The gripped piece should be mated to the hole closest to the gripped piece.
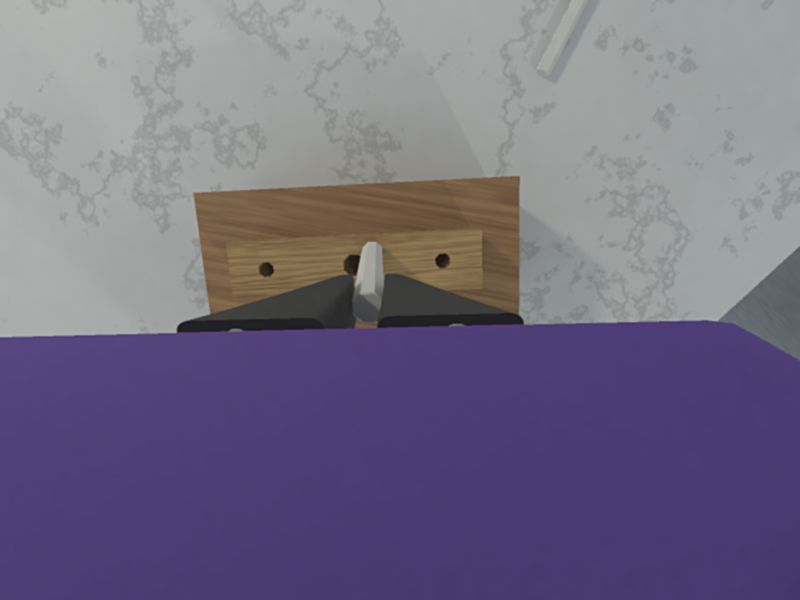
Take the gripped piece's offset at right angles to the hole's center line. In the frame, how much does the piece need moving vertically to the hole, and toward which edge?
6.5 mm, toward the bottom edge

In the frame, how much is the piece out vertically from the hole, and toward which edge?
6.5 mm, toward the top edge

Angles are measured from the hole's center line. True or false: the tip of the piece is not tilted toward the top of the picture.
False

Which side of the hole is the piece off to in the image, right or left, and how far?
Right, 8.4 mm

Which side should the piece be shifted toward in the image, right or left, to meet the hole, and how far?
Left, 8.4 mm

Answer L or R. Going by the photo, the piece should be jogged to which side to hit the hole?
L

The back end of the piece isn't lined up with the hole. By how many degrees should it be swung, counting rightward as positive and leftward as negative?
-3°

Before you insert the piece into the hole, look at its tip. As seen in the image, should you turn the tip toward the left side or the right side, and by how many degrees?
The right side, 3 degrees
